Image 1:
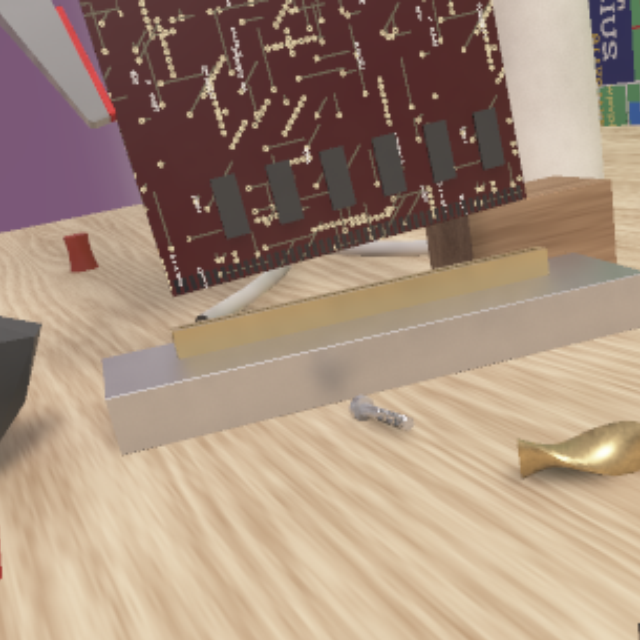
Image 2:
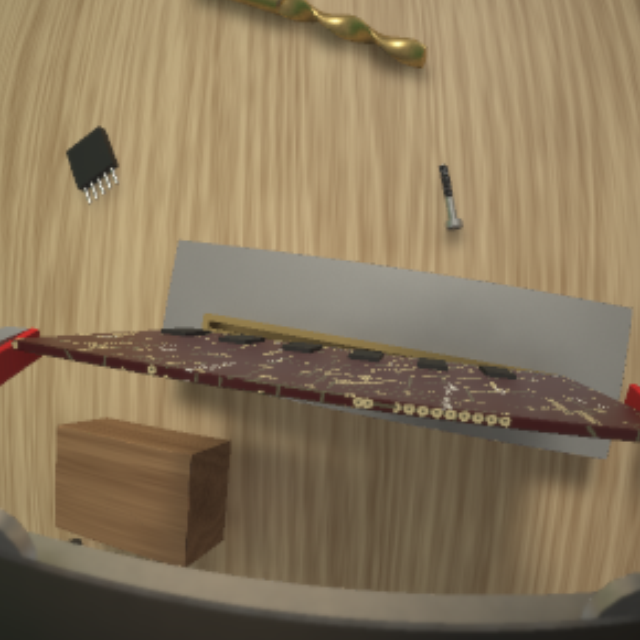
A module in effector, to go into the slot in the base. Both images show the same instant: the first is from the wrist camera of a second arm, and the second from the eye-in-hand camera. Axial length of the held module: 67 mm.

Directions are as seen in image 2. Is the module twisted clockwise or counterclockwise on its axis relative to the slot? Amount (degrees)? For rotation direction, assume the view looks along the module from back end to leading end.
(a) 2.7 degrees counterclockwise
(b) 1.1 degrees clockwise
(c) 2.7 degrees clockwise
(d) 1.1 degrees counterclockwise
a
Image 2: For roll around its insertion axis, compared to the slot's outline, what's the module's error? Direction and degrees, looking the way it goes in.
Counterclockwise 2.7°
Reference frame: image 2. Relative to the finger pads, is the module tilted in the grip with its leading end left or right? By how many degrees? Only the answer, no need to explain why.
right, 9.1 degrees
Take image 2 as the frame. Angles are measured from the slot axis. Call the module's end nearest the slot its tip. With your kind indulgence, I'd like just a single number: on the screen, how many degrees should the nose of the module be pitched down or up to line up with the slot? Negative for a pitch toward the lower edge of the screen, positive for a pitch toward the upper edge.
-4.6°
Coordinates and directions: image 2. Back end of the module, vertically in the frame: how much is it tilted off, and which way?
4.6°, down
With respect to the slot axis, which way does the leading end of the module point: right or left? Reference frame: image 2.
left
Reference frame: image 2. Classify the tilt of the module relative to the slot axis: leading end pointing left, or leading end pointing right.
left
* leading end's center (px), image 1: (356, 245)
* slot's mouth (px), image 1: (364, 286)
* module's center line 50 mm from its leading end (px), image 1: (305, 35)
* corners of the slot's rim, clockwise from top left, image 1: (186, 325), (527, 249), (530, 250), (187, 327)
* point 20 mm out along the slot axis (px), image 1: (350, 208)
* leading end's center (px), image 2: (369, 354)
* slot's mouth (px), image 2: (374, 354)
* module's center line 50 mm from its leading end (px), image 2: (335, 379)
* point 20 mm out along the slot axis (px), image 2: (363, 353)
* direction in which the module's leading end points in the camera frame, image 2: [0.25, -0.03, 0.97]
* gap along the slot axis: 11 mm
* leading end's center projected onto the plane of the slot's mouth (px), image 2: (374, 355)
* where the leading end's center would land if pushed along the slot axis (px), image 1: (364, 286)
